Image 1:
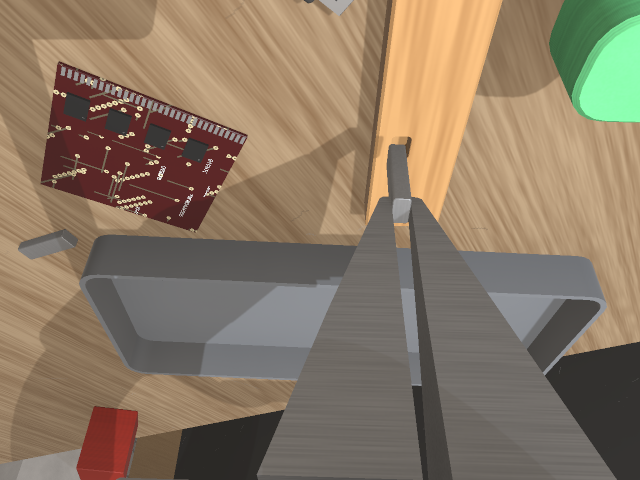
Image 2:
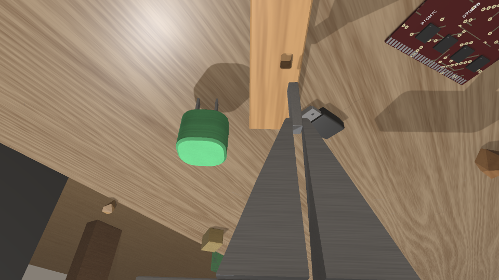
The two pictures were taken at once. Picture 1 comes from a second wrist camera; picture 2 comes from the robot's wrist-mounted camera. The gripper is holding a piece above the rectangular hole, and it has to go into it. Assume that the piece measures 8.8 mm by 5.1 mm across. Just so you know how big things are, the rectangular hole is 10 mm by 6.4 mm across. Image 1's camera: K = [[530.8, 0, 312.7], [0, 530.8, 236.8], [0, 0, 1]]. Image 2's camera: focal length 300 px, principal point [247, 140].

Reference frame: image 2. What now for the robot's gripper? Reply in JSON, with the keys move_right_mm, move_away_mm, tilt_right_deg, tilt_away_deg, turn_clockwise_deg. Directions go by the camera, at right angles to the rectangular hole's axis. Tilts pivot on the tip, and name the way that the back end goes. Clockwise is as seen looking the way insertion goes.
{"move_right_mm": -1.9, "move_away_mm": -8.1, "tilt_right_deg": 0, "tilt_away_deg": -9, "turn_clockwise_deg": 0}
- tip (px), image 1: [395, 155]
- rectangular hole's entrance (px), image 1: [400, 148]
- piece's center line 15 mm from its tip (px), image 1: [398, 184]
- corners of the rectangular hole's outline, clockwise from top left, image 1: [392, 136], [412, 137], [407, 159], [389, 158]
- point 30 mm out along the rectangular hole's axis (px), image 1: [407, 215]
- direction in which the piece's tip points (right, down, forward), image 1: [0.06, -0.68, 0.73]
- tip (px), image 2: [292, 87]
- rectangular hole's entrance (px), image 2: [286, 61]
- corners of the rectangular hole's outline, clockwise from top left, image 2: [281, 53], [293, 53], [291, 69], [280, 68]
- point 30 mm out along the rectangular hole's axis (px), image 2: [289, 100]
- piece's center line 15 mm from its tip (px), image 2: [294, 109]
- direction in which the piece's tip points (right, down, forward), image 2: [0.00, -0.87, 0.49]
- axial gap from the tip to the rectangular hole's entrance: 12 mm
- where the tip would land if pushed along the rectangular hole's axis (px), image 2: [291, 72]
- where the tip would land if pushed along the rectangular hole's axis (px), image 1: [393, 130]
